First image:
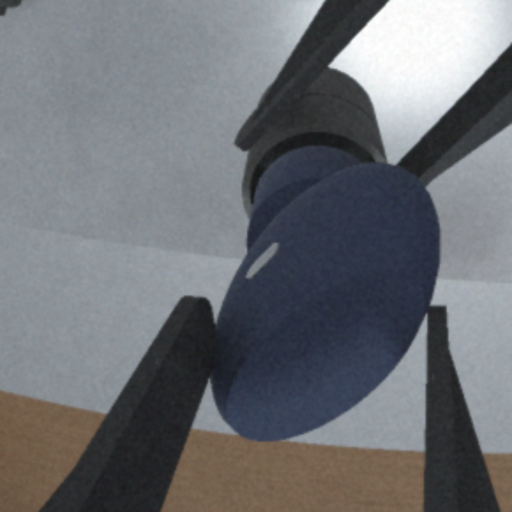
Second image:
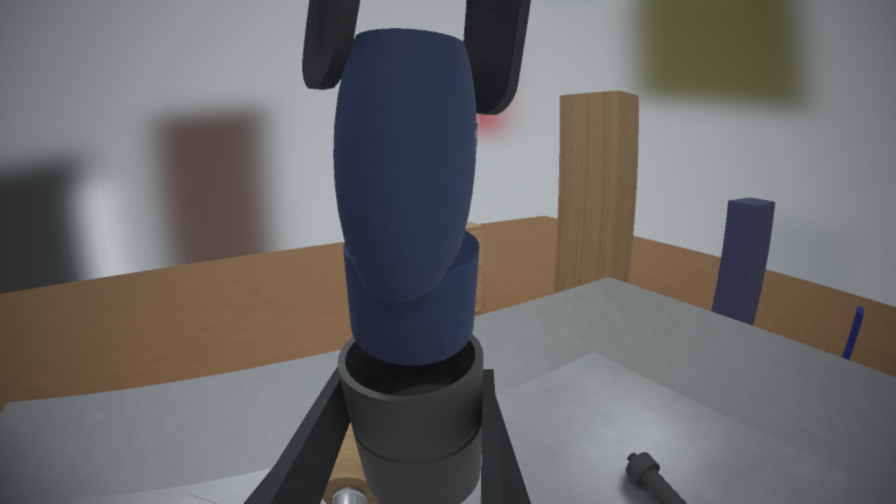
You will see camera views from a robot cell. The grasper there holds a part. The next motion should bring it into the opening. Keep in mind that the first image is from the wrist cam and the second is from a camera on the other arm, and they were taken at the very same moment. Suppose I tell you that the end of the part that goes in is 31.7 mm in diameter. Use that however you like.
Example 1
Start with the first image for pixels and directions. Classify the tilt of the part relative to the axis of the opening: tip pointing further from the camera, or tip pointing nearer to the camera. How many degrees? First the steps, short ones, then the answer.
If it were straight, the part would be seen about 28° from end-on
It's seen about 23° from end-on
Its back end leans 28 - 23 = 5° nearer to the camera, so its tip points further from the camera
Final answer: 5 deg further
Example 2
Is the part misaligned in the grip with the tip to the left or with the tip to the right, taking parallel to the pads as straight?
Left
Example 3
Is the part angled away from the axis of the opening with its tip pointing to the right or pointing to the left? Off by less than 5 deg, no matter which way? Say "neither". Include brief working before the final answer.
Tip at (317, 203)
50 mm back along its center line: (319, 305)
If it were straight, that would be at (321, 326)
The difference has a component of 1.3 px to the left
At about 5.32 px/mm, that's 1.3 / 5.32 = 0.2 mm
Its back end leans asin(0.2 / 50) = 0° that way
Final answer: neither
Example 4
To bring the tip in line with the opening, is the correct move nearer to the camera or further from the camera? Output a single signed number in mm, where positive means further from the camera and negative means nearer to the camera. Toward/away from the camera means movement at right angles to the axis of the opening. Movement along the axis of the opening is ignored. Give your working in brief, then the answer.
The first image: tip at (317, 203), opening at (317, 194)
The second image: tip at (412, 327), opening at (409, 353)
Let g be the gap along the axis, d the offset away from the first image's camera, and s the offset to the right in the first image
s ≈ -0.1 mm
In the first image it looks 2.3 mm out along the axis: 0.46 g + 0.89 d = 2.3
In the second image it looks 6.6 mm out along the axis: 0.82 g + 0.49 d - 0.28 s = 6.6
Solving: g = 9.4 mm, d = -2.3 mm
Final answer: +2.3
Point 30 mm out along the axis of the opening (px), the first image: (319, 254)
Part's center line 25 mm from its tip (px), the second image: (411, 239)
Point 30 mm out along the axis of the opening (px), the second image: (401, 251)
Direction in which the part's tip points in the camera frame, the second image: [-0.03, 0.92, 0.40]
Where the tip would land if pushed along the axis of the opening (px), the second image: (414, 357)
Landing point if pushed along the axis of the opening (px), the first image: (316, 186)
